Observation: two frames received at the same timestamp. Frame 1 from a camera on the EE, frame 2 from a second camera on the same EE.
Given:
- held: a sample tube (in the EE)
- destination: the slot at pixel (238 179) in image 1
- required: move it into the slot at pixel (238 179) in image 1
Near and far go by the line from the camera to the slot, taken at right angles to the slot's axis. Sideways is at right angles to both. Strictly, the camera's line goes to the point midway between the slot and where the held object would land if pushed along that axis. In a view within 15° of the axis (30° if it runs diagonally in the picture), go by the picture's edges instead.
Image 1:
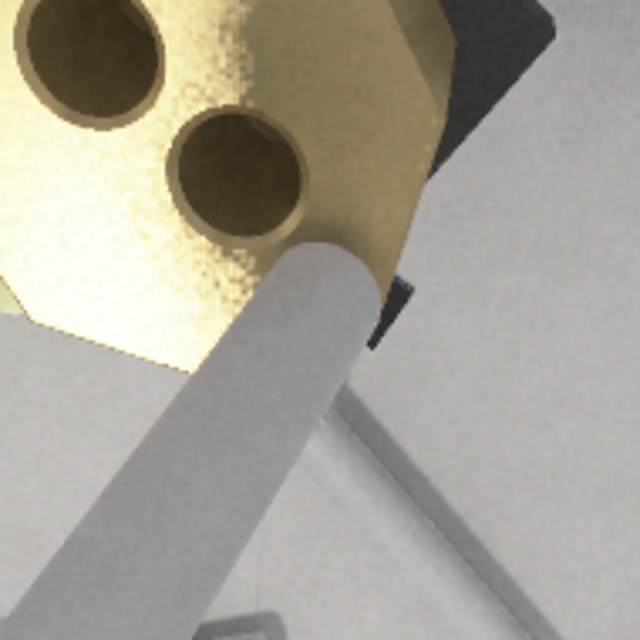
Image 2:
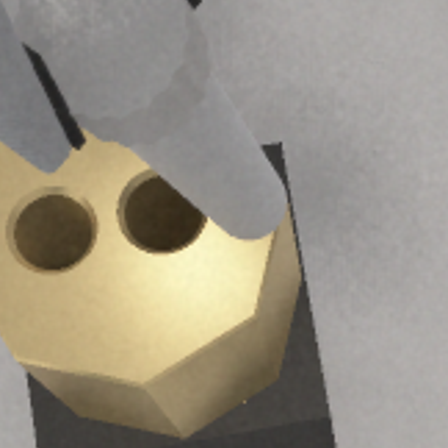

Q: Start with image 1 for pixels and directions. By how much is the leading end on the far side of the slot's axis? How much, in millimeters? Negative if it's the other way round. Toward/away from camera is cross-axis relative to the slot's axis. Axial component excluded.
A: 9.0
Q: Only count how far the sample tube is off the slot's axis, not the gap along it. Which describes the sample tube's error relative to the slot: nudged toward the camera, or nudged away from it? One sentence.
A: It's nudged away from the camera.
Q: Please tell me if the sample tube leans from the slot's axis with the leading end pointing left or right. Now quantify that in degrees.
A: right, 8°
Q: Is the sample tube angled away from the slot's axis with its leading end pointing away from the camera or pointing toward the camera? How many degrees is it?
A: toward, 10°
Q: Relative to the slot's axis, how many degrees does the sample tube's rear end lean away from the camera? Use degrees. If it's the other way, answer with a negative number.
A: 10
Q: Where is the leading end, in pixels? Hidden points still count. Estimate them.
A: [327, 293]
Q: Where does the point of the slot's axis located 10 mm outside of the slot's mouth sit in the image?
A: [227, 200]
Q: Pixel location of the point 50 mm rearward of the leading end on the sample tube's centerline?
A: [206, 474]
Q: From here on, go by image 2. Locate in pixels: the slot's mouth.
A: [162, 210]
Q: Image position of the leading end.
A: [249, 202]
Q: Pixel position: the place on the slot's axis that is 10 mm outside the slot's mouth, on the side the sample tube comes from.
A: [154, 192]
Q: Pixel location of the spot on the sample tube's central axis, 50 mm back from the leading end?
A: [207, 153]
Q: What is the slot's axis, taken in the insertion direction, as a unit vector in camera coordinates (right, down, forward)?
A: [0.01, 0.15, 0.99]
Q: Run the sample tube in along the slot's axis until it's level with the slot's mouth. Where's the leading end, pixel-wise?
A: [251, 208]
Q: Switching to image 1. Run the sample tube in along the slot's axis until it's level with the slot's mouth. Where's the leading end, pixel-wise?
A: [330, 285]
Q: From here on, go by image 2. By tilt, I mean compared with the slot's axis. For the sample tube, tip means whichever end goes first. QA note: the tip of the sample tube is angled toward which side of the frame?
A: Right
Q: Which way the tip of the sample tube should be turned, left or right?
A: It should be turned to the left.
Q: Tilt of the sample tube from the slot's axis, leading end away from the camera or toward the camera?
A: away
